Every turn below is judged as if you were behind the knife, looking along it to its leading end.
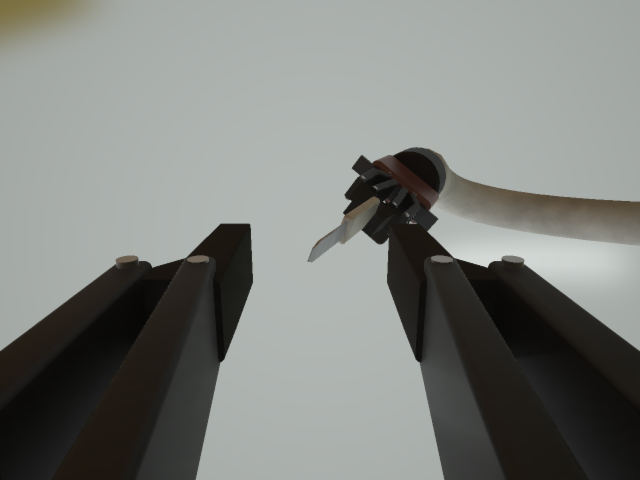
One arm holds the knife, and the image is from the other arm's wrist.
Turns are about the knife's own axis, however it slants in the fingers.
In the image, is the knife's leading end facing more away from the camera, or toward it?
Toward

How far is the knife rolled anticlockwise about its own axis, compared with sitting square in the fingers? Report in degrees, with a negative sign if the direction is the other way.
-15

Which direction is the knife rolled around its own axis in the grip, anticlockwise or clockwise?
Clockwise
